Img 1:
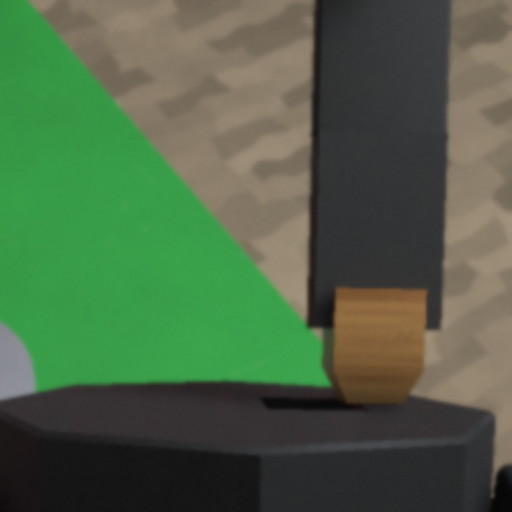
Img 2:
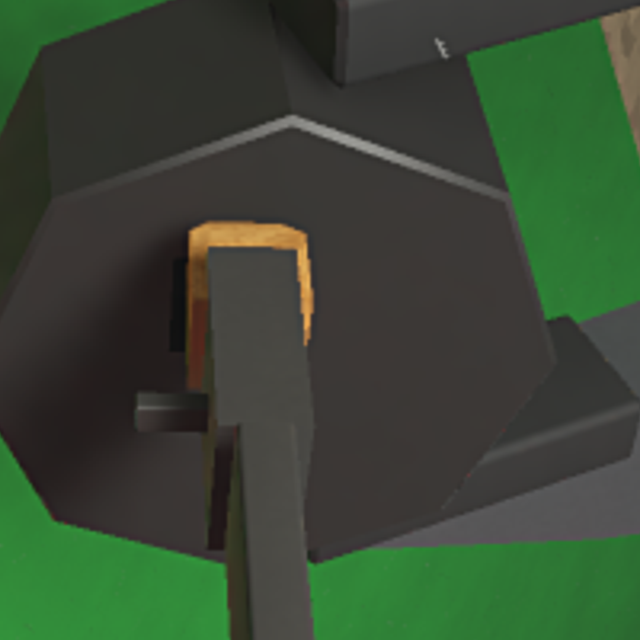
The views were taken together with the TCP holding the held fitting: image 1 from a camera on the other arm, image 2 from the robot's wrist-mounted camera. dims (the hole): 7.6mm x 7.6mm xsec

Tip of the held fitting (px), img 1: [370, 401]
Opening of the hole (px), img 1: [312, 403]
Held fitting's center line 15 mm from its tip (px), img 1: [376, 204]
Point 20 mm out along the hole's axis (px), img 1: [320, 137]
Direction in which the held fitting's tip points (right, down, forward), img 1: [-0.02, 1.00, 0.08]
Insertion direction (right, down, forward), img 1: [-0.02, 0.99, 0.14]
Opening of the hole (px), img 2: [232, 305]
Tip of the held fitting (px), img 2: [241, 251]
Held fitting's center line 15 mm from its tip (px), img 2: [254, 424]
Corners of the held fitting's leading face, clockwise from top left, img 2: [208, 222], [279, 223], [274, 279], [204, 277]
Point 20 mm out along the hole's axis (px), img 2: [269, 542]
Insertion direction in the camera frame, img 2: [-0.10, -0.76, 0.65]
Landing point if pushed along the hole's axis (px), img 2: [241, 248]
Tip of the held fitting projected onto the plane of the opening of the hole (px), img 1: [369, 405]
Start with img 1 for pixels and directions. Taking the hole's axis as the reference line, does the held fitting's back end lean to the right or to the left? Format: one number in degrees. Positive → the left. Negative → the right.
0.5
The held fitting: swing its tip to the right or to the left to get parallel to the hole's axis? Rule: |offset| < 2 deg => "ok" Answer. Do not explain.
ok
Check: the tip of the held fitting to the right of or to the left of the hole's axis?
Right
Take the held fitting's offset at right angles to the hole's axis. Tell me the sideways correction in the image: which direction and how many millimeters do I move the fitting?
Left, 4.4 mm
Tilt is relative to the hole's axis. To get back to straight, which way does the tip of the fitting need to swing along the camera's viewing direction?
Away from the camera
